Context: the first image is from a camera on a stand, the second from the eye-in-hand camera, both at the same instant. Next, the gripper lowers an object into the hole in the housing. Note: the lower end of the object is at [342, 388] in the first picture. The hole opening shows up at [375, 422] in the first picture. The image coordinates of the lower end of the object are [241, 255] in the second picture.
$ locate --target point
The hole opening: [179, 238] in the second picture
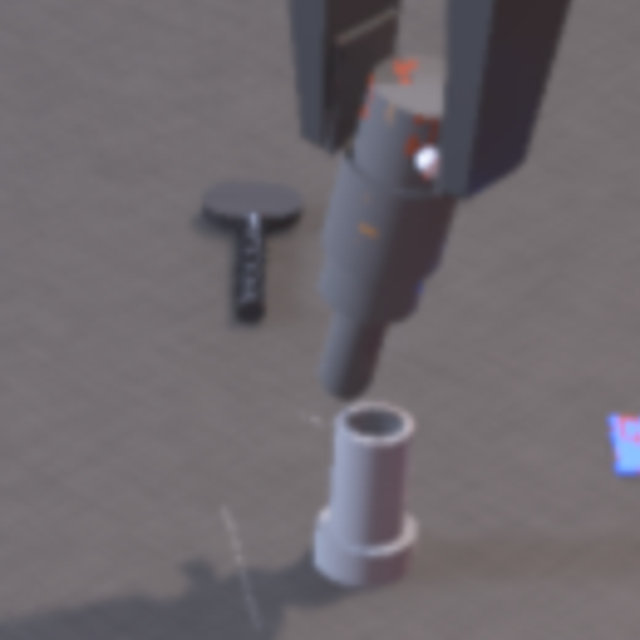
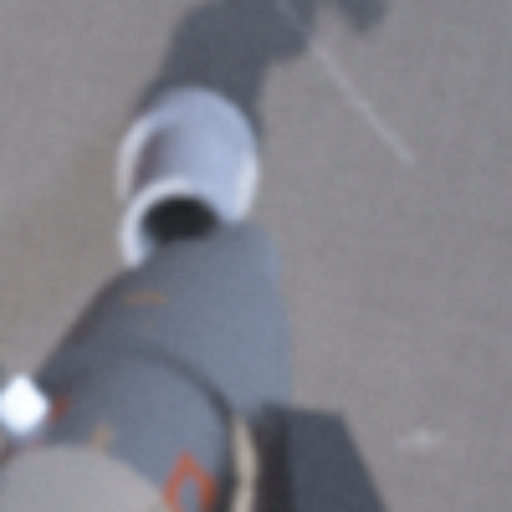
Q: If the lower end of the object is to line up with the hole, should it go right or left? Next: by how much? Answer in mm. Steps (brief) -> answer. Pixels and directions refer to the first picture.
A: Tip at [342, 388], hole at [375, 422]
Gap along the axis ≈ 4.1 mm
Pushed straight in, it lands at [340, 409]
Its miss has a component of 35.9 px left
Scale that way ≈ 6.19 px/mm
Offset = 35.9 / 6.19 = 5.8 mm
=> Right, 5.8 mm
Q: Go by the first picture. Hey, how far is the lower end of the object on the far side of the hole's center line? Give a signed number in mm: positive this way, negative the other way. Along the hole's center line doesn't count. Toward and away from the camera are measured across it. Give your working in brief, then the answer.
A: The first picture: tip at [342, 388], hole at [375, 422]
The second picture: tip at [241, 255], hole at [179, 238]
Let g be the gap along the axis, d the offset away from the first picture's camera, and s the offset to the right in the first picture
s ≈ -5.8 mm
In the first picture it looks 5.1 mm out along the axis: 0.85 g + 0.53 d = 5.1
In the second picture it looks 1.0 mm out along the axis: 0.35 g + 0.79 d + 0.5 s = 1.0
Solving: g = 4.0 mm, d = 3.1 mm
=> 3.1
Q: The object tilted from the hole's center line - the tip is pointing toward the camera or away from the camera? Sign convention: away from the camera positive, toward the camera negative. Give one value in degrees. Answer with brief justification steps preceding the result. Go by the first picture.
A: If it were straight, the object would be seen about 59° from end-on
It's seen about 53° from end-on
Its tail end leans 59 - 53 = 6° toward the camera, so its tip points away from the camera
=> 6
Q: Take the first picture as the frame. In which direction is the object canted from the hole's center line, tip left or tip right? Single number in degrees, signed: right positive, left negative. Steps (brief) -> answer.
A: Tip at [342, 388]
50 mm back along its center line: [411, 138]
If it were straight, that would be at [363, 115]
The difference has a component of 49.7 px right
At about 6.54 px/mm, that's 49.7 / 6.54 = 7.6 mm
Its tail end leans asin(7.6 / 50) = 9° that way, so its tip points left
=> -9
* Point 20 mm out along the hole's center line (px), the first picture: [384, 316]
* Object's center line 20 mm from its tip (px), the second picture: [201, 333]
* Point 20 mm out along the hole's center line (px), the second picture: [170, 318]
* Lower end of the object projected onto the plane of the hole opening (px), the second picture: [241, 240]
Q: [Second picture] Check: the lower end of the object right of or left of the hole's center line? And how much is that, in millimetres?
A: Right, 6.6 mm
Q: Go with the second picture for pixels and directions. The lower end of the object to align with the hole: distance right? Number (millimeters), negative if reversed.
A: -6.6
